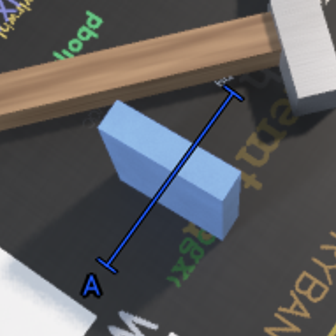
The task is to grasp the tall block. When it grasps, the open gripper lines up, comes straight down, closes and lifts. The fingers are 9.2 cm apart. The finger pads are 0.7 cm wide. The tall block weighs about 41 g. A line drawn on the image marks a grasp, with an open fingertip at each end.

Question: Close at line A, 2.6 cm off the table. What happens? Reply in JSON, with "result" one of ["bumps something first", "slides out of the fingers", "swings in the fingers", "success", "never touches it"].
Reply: {"result": "success"}
